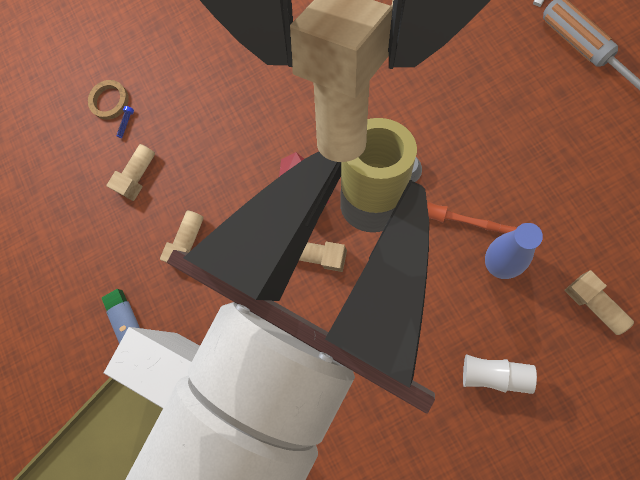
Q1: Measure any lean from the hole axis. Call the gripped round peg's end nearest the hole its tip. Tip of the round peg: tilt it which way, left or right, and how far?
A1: 2° to the left
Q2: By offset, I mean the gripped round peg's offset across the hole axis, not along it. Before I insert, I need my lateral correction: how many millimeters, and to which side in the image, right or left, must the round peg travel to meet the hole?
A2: 13 mm, right
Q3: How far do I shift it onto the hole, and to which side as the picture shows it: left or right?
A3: 13 mm to the right
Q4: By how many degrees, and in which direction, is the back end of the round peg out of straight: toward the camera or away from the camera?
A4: 6°, away from the camera
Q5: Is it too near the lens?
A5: Yes
